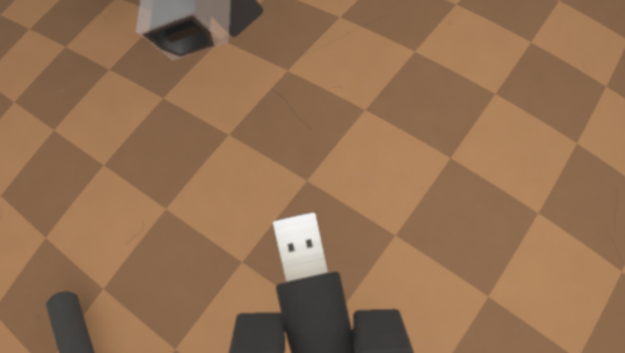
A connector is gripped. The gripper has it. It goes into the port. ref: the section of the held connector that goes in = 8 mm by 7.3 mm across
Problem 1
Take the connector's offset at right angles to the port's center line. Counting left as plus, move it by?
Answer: 20.8 mm
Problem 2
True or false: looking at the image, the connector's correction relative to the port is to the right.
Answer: False
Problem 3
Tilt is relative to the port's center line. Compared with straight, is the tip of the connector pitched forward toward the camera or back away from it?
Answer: The tip is pitched forward toward the camera.
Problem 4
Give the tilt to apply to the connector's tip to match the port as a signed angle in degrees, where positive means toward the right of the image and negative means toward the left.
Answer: +12°
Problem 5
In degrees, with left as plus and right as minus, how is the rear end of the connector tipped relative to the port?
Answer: -12°
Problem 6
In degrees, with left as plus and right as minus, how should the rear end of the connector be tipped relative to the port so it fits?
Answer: +12°
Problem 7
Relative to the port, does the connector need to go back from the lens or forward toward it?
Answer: Forward toward the lens, 23.8 mm.
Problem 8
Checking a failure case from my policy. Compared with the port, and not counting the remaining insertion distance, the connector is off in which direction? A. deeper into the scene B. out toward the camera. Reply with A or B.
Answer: A
